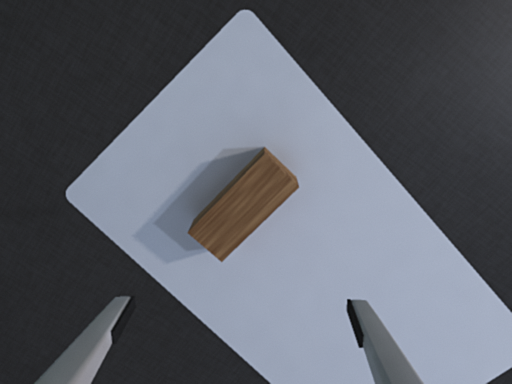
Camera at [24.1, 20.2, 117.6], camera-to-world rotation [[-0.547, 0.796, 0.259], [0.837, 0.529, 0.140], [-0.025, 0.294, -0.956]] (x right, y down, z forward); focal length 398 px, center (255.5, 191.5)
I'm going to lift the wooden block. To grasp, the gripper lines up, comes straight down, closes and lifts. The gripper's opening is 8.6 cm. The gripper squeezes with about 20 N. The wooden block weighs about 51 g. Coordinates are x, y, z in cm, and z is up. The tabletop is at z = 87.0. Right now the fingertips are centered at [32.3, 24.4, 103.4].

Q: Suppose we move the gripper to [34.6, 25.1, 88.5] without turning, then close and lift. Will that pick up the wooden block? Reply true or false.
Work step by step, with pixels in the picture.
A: Open fingertips: [188, 222] and [298, 223]
Their height above the table: 1.5 cm
Way in: clear.
The fingers overlap it by 1.4 cm from their tips.
Width at the pads: 4.5 cm
Once gripped, the pads press on it about 25° from head-on.
Weight: about 51 g
Center of mass: [243, 204], 2.1 cm horizontally from the middle of where it's gripped
The pads can hold that.
Answer: true

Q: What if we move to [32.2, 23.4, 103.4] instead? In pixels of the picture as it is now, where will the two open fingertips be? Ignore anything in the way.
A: [115, 289] and [328, 291]

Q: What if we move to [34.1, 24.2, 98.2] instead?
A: [147, 270] and [305, 272]
